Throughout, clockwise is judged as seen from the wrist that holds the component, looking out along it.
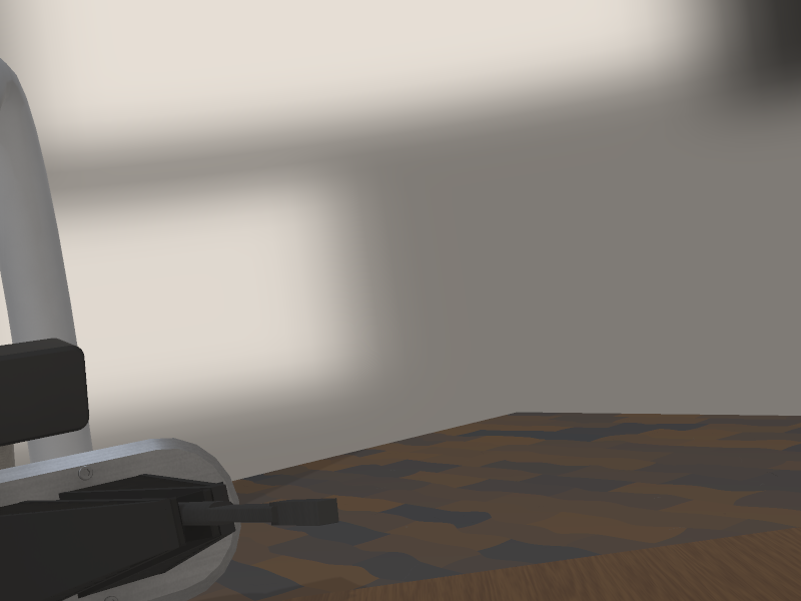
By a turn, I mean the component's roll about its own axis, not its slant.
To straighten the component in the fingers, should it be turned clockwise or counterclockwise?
clockwise
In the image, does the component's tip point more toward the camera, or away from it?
toward
